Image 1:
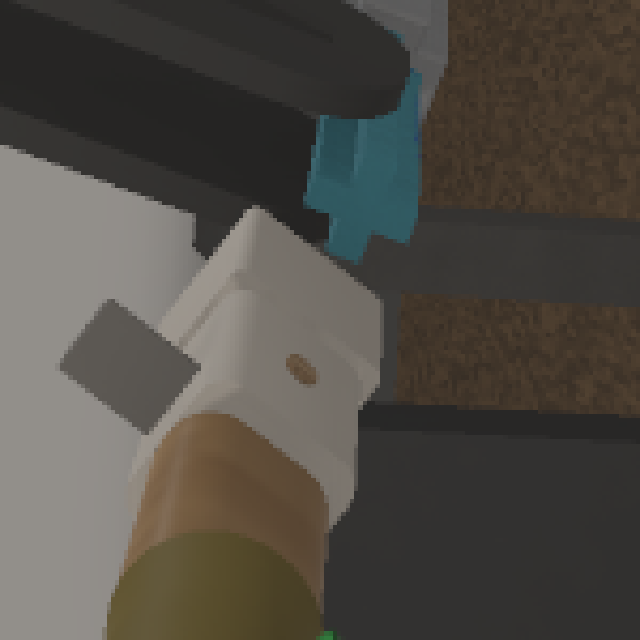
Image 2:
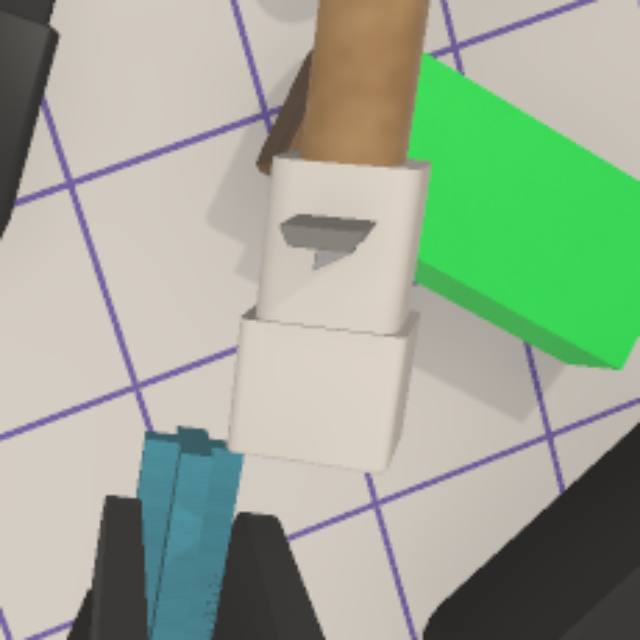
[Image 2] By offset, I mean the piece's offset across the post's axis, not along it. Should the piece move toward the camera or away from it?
away
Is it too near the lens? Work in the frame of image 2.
Yes
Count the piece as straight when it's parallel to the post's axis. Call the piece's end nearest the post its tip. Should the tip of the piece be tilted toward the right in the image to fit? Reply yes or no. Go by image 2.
no
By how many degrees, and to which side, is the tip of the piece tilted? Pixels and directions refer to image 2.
3° to the right
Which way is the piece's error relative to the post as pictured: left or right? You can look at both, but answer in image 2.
Right
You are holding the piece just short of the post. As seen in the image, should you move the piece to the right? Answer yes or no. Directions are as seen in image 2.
No
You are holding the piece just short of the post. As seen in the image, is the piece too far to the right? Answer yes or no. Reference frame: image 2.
Yes
